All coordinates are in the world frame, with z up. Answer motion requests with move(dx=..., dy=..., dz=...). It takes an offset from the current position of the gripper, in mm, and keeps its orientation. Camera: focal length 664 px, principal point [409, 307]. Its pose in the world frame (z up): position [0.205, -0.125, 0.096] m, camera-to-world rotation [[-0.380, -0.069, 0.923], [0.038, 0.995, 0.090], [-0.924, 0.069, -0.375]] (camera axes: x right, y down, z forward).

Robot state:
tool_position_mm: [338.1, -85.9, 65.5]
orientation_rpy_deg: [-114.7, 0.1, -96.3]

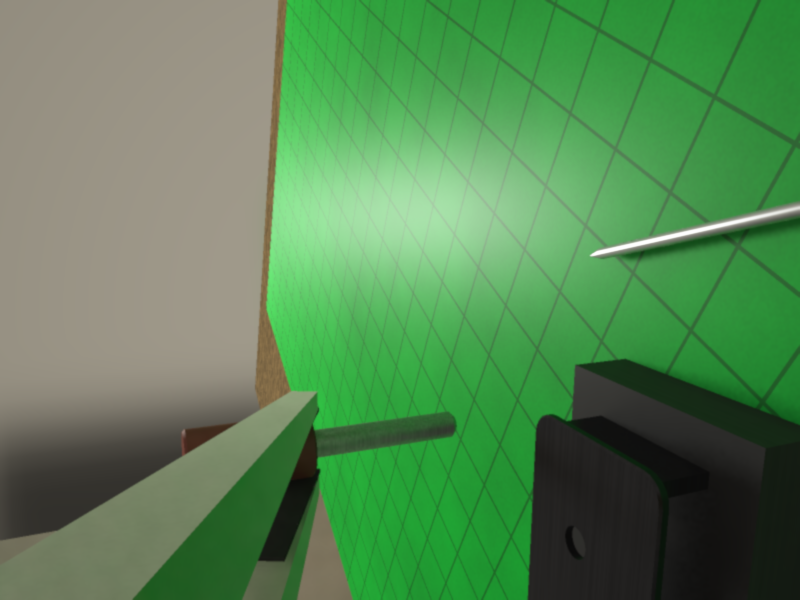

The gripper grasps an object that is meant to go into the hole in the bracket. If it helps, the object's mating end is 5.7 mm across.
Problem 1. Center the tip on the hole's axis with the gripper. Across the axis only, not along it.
move(dx=-34.3, dy=14.9, dz=0.0)
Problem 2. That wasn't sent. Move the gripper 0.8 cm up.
move(dx=0.0, dy=0.0, dz=8.0)
